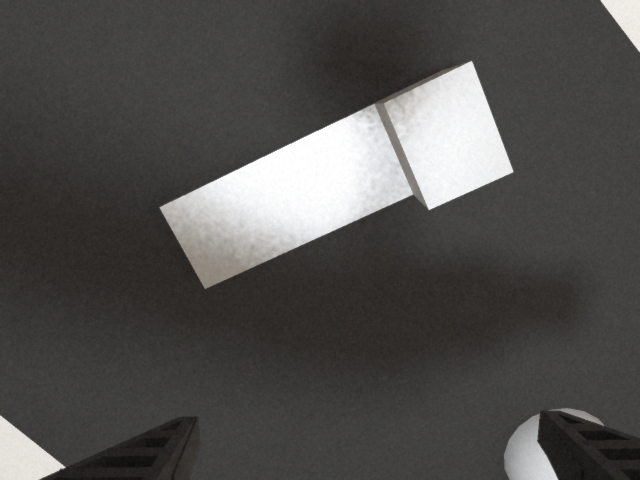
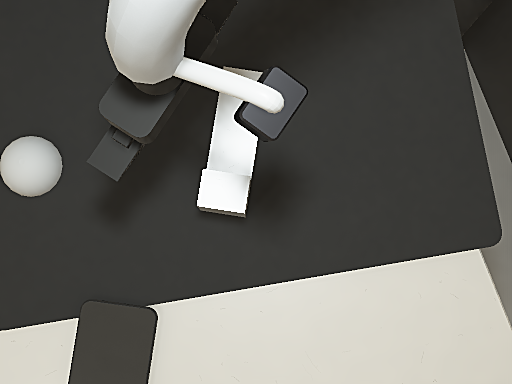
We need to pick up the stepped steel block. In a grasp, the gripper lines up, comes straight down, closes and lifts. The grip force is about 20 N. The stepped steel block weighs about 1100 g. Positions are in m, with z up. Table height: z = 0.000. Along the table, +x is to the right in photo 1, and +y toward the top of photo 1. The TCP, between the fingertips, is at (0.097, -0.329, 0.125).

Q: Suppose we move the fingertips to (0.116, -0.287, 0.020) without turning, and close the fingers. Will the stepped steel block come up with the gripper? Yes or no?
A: No

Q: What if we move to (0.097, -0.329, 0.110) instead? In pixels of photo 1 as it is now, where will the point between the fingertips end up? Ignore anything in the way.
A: (364, 395)

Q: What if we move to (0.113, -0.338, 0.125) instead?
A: (426, 455)

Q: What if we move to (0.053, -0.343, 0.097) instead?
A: (230, 411)

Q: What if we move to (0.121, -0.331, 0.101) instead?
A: (435, 386)
